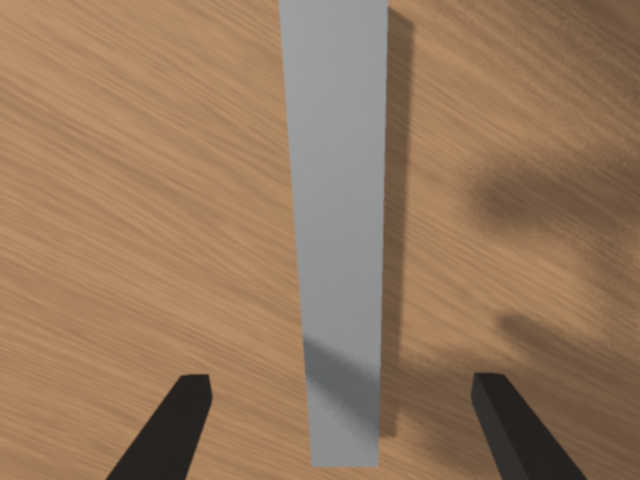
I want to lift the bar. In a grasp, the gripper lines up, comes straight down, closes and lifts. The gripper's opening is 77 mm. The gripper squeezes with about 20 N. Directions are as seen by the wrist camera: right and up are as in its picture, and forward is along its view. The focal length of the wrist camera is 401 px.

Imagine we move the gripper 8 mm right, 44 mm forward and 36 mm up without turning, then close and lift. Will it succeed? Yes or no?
Yes

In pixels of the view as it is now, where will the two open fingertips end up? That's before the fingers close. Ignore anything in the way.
(259, 257) and (449, 254)

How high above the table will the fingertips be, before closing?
11 mm
